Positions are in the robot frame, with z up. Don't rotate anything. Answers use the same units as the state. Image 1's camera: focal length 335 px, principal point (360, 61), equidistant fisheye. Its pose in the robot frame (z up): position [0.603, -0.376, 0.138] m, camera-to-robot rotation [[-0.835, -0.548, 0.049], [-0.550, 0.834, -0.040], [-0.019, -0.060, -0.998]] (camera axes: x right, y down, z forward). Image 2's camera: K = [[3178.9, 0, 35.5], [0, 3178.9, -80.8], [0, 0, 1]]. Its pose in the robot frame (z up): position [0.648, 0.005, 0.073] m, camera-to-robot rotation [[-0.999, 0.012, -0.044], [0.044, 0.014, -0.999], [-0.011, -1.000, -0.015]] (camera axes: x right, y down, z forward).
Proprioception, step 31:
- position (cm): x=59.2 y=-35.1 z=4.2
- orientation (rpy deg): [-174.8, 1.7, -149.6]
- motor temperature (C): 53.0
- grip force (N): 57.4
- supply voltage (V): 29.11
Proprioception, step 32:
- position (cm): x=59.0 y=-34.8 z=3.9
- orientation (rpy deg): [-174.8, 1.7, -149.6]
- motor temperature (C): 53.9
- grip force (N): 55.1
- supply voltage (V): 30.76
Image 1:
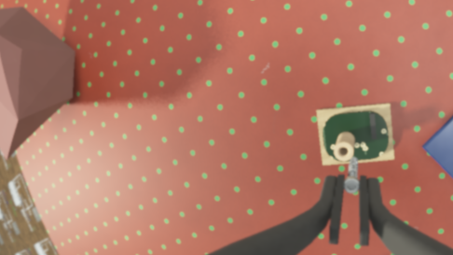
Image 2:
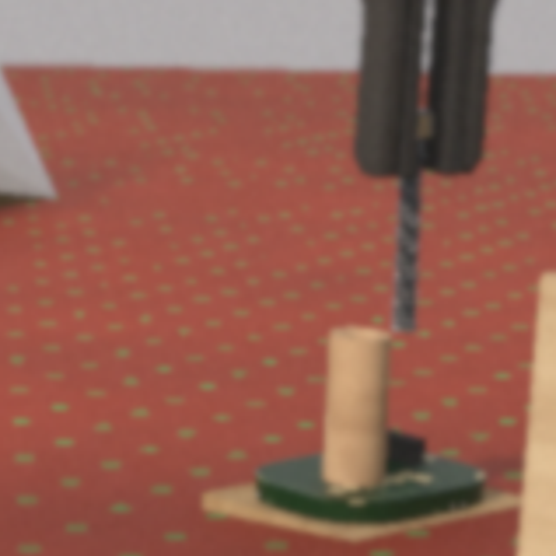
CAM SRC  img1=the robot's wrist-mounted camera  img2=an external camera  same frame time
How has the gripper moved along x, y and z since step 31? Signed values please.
x=-0.2 y=0.3 z=-0.3

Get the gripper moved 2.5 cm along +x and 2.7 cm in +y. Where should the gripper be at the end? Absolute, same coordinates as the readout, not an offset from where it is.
x=61.5 y=-32.1 z=3.9
